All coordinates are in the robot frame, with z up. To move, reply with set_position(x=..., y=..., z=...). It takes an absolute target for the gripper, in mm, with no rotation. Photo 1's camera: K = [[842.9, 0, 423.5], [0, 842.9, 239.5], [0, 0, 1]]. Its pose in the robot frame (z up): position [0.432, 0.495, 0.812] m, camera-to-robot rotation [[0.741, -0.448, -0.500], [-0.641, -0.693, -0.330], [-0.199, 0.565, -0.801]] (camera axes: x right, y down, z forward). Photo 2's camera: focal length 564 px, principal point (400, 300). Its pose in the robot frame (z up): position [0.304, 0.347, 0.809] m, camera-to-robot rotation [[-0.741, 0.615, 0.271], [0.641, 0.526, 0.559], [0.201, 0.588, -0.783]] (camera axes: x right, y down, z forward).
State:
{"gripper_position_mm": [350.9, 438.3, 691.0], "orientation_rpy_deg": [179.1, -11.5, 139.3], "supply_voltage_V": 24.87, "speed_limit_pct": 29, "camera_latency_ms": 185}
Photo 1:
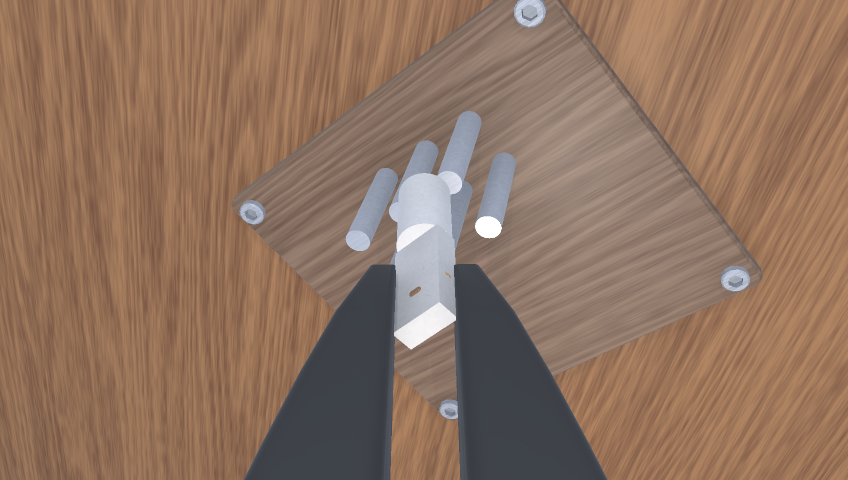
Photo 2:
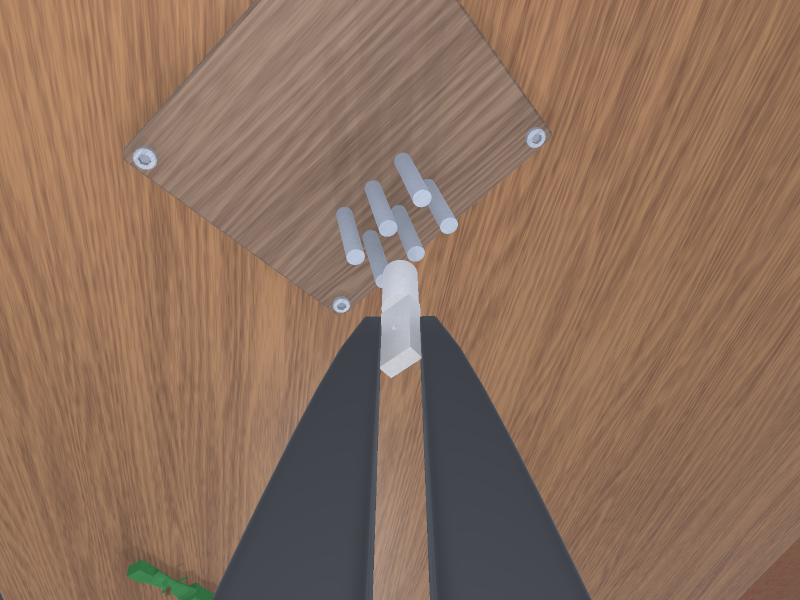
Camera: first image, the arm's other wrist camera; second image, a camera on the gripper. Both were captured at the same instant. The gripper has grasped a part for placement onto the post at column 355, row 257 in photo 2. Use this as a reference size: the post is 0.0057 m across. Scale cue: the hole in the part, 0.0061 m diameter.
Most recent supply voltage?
24.87 V
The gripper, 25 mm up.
set_position(x=350.9, y=438.3, z=716.0)
